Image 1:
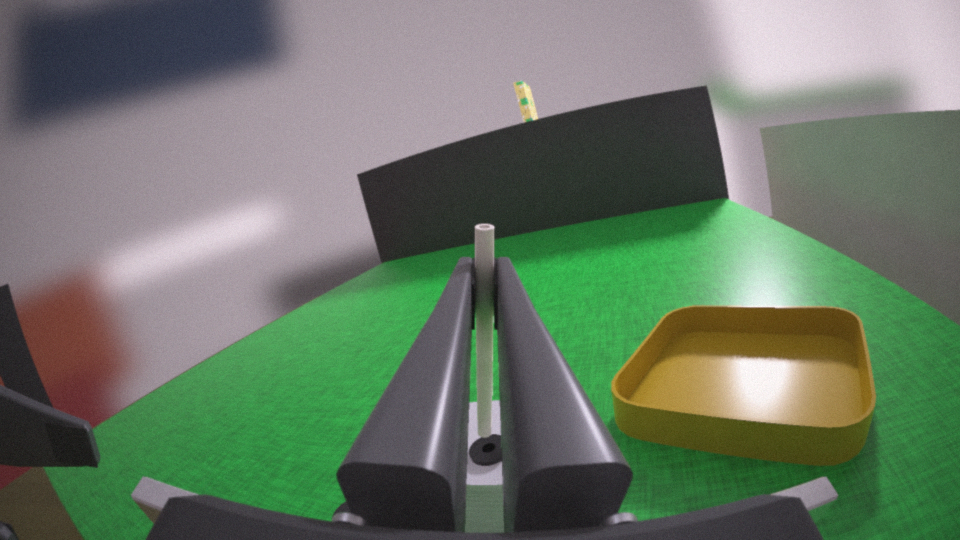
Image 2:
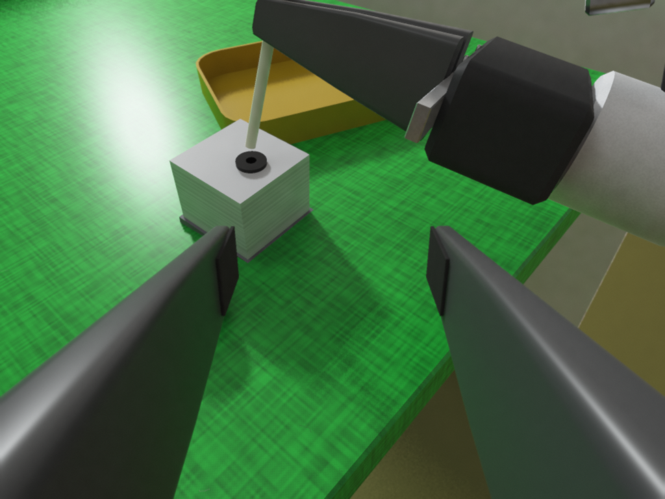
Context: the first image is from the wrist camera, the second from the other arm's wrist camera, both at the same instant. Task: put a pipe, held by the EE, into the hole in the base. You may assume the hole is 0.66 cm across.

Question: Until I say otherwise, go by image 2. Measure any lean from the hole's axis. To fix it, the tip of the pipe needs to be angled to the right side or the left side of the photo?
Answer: It needs to be angled to the right side.
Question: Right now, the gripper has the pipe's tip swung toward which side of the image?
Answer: Left
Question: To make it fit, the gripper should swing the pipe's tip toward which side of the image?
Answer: Right
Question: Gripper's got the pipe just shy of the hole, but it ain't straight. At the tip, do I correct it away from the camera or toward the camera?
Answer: Away
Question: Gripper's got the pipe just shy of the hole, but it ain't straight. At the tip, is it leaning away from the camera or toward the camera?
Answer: Toward
